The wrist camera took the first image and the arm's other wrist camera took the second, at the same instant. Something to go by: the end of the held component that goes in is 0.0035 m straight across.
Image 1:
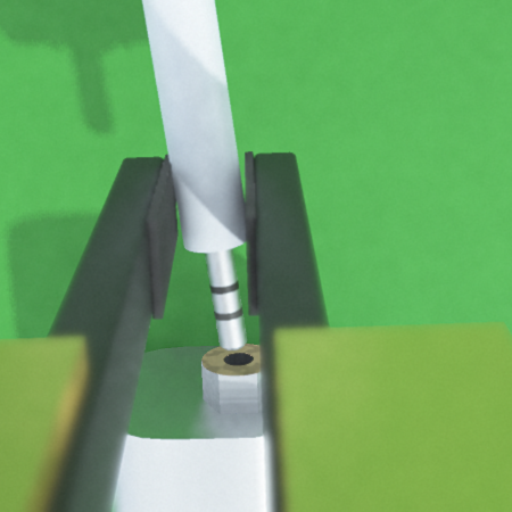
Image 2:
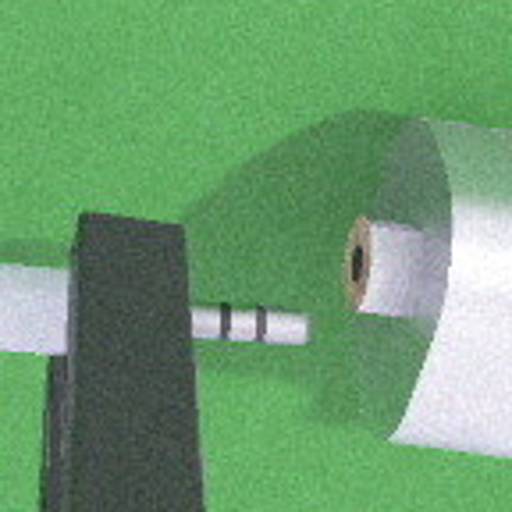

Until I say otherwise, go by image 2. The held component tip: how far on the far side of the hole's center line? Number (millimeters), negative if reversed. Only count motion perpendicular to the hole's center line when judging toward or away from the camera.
-8.1
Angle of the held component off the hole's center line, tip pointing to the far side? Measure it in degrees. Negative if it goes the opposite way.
-4
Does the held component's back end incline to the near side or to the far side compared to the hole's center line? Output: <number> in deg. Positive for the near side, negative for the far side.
-4
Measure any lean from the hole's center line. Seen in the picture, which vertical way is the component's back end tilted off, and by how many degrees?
Down, 5°
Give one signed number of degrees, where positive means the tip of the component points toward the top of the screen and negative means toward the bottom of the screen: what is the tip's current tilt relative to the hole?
5
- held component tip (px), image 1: (234, 346)
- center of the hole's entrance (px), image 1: (238, 359)
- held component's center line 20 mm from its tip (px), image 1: (209, 193)
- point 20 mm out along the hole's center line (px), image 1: (233, 219)
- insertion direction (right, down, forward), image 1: [0.03, 0.96, 0.27]
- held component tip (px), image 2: (306, 326)
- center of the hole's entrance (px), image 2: (357, 263)
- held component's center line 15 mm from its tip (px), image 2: (154, 316)
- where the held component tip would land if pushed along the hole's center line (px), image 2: (374, 336)
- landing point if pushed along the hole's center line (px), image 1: (236, 396)
